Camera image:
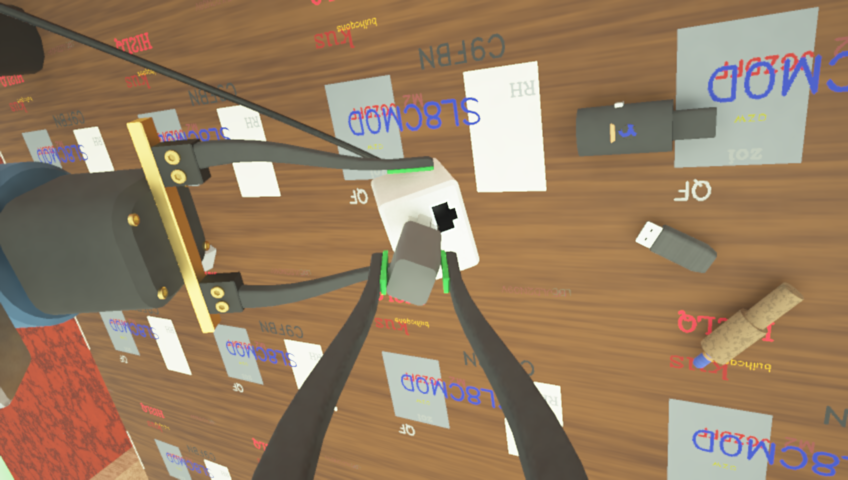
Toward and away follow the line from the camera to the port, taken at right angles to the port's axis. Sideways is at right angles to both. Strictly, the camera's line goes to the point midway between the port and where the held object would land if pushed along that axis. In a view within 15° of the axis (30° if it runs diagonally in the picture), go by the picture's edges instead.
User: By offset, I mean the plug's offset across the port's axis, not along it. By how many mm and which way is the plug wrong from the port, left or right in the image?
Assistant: 9.4 mm left

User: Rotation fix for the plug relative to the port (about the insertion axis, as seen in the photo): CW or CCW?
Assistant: CW

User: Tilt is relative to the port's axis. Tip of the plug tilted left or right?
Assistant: Right

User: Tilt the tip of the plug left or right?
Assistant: Left

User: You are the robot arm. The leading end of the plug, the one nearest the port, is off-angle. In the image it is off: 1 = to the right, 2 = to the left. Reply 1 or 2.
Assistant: 1

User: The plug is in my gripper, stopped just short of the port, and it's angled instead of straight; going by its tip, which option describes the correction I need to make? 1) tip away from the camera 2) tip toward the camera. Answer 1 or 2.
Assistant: 2
